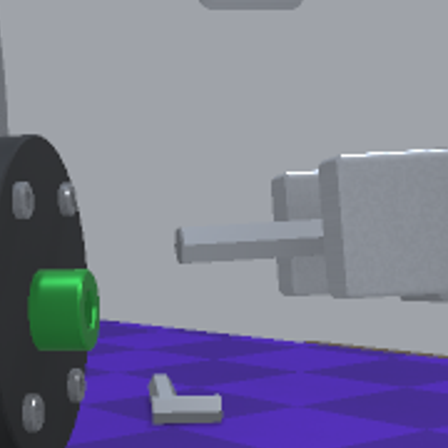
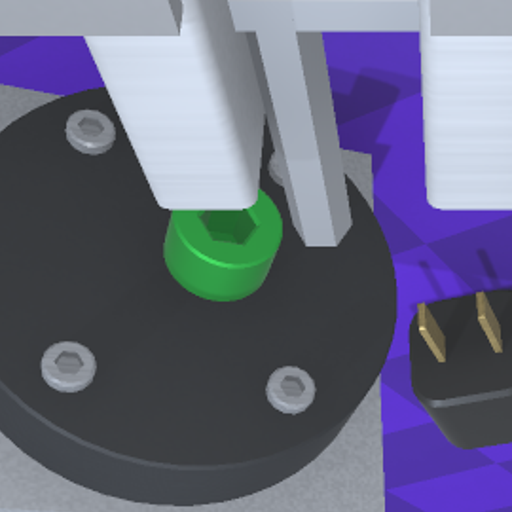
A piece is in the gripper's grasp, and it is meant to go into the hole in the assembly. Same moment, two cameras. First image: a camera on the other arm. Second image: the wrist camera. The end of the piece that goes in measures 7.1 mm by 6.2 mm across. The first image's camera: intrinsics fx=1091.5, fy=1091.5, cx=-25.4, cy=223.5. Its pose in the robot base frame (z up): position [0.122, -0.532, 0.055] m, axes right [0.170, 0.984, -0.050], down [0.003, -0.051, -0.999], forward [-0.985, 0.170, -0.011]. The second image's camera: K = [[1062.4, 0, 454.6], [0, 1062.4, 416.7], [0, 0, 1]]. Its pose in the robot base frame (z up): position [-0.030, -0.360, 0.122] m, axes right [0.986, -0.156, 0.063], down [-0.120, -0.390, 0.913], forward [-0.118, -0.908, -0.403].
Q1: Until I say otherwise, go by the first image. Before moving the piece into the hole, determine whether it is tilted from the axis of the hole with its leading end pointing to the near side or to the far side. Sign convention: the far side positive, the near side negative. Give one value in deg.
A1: -21

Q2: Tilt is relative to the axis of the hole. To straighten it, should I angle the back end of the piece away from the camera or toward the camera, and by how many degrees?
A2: Toward the camera, 21 degrees

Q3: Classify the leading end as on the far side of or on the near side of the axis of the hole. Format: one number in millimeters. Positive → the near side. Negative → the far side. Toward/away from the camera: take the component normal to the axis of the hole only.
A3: 9.1

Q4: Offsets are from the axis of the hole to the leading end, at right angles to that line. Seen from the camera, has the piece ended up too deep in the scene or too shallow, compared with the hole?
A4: Too shallow

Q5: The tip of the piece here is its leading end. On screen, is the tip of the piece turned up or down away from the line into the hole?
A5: down

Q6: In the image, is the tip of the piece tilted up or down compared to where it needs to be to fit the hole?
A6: down
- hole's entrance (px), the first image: (90, 309)
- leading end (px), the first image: (178, 246)
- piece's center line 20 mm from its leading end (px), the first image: (293, 239)
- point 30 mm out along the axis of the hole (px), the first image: (256, 307)
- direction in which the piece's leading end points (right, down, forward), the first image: [-1.00, 0.06, -0.01]
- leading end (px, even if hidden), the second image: (323, 226)
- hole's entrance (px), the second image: (229, 219)
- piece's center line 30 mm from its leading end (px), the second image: (287, 51)
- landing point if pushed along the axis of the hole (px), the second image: (288, 300)
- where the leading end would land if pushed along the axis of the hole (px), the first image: (75, 249)

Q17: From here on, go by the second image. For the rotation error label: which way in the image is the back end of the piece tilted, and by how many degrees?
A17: Left, 20°

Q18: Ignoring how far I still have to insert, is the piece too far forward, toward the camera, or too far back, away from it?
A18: It's too far forward.

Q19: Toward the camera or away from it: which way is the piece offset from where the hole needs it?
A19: Toward
